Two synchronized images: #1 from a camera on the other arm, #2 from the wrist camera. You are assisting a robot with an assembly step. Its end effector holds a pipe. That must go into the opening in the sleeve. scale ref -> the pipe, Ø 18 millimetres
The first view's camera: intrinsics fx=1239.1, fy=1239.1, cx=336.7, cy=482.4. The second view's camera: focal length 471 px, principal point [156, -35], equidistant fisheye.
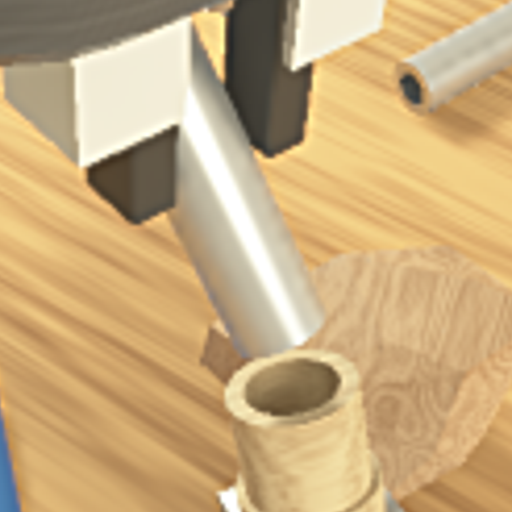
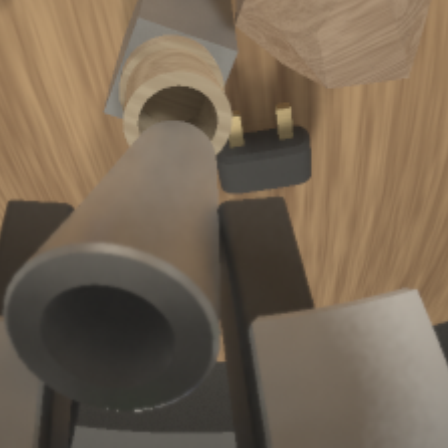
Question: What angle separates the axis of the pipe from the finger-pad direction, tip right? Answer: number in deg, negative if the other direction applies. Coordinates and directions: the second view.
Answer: 8
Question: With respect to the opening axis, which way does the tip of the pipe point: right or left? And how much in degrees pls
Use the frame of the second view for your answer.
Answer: Right, 6°
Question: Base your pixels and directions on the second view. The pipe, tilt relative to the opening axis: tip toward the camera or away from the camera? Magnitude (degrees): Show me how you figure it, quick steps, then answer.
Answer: Tip at [173, 162]
50 mm back along its center line: [134, 267]
If it were straight, that would be at [198, 344]
The difference has a component of 73.8 px toward the camera
At about 5.88 px/mm, that's 73.8 / 5.88 = 12.6 mm
Its back end leans asin(12.6 / 50) = 15° that way, so its tip points away from the camera
=> Away, 15°
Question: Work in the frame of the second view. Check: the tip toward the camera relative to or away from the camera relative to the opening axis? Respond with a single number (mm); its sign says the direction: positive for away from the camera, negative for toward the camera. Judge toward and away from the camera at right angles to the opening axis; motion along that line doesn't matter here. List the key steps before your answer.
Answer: The second view: tip at [173, 162], opening at [178, 123]
The first view: tip at [281, 330], opening at [291, 386]
Let g be the gap along the axis, d the offset away from the second view's camera, and s the offset to the right in the second view
s ≈ -2.5 mm
In the second view it looks 7.9 mm out along the axis: 0.39 g + 0.92 d + 0.03 s = 7.9
In the first view it looks 10.3 mm out along the axis: 0.83 g - 0.4 d + 0.39 s = 10.3
Solving: g = 14.7 mm, d = 2.4 mm
=> 2.4
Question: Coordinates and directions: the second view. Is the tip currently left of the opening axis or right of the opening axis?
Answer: Left
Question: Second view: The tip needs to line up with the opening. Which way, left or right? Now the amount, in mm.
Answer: Right, 2.5 mm
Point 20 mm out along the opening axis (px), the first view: [275, 295]
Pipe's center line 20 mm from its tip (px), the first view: [234, 234]
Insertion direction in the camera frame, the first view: [0.12, 0.77, 0.63]
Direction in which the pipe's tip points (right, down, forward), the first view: [0.38, 0.76, 0.53]
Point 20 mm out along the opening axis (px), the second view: [185, 161]
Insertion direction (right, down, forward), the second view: [-0.03, -0.06, 1.00]
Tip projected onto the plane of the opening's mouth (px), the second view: [169, 134]
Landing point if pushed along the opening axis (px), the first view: [293, 396]
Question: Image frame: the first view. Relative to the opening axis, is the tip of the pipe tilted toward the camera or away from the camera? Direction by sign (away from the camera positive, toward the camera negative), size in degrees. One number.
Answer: -6
